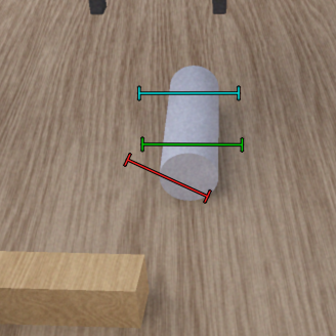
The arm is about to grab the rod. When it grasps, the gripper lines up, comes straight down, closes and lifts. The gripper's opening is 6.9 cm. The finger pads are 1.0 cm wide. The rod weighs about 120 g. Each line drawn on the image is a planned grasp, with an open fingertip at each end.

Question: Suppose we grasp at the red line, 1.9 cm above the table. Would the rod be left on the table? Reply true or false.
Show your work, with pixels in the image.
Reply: Open fingertips: (127, 159) and (207, 196)
Way in: clear.
The fingers overlap it by 1.8 cm from their tips.
They only catch its edge, so the first finger pushes it aside.
Answer: true
